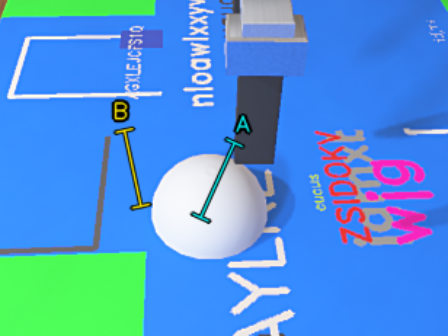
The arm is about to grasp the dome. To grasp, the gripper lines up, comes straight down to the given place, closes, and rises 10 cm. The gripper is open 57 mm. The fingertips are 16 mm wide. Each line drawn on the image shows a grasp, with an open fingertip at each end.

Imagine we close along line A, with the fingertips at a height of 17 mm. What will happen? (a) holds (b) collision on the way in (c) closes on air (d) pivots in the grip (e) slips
b
